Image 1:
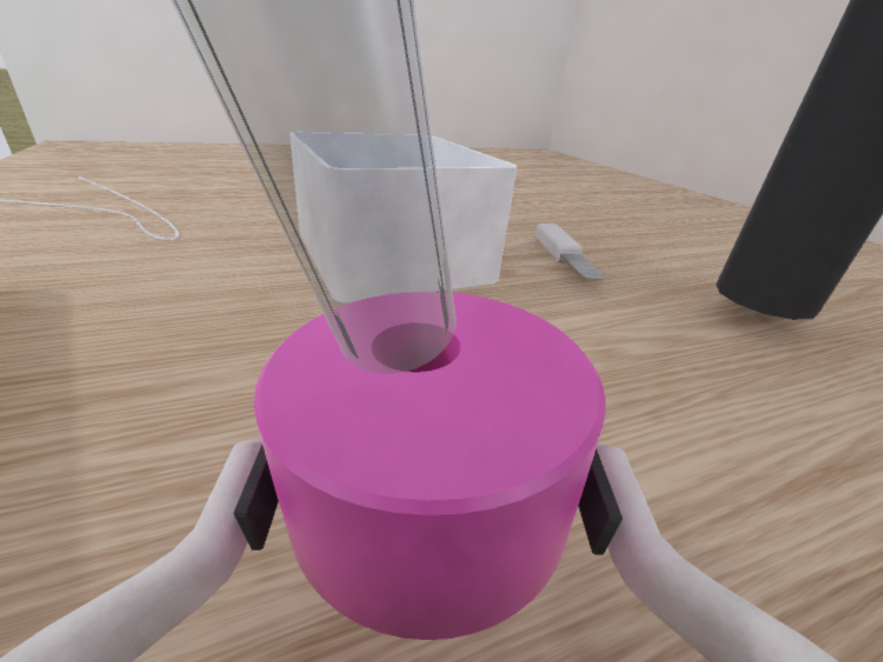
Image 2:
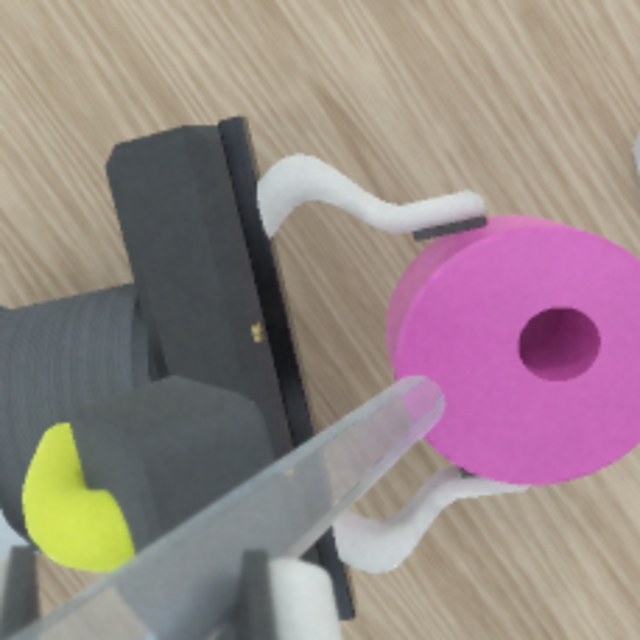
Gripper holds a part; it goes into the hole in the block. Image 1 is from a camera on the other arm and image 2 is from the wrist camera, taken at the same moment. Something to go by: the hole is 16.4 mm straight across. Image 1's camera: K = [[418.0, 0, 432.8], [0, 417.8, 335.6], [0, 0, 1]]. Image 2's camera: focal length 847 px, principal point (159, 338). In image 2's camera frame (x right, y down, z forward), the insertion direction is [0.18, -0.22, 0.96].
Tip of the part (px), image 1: (396, 324)
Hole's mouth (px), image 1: (416, 345)
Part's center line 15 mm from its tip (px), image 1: (348, 164)
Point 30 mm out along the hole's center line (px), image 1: (415, 172)
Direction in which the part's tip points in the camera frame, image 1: [0.13, 0.64, 0.76]
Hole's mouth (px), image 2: (558, 344)
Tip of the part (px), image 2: (416, 402)
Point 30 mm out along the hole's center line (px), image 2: (604, 382)
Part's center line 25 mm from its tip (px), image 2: (381, 430)
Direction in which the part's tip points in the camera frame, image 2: [0.50, -0.13, 0.86]
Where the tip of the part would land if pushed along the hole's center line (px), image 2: (405, 372)
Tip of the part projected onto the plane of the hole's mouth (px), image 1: (402, 493)
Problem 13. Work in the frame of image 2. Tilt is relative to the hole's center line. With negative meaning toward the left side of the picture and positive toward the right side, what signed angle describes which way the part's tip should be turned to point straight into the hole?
-20°
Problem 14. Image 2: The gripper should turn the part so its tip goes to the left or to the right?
So the tip goes to the left.
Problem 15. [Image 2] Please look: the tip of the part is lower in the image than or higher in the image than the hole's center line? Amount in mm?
7.5 mm lower
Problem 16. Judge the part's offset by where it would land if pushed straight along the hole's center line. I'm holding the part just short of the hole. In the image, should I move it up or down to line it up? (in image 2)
up
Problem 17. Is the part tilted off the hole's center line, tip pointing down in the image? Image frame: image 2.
Yes
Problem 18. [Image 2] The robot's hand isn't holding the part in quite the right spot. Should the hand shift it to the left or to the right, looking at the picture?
It should shift it to the right.
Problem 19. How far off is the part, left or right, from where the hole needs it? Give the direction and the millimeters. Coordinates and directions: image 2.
31.0 mm left
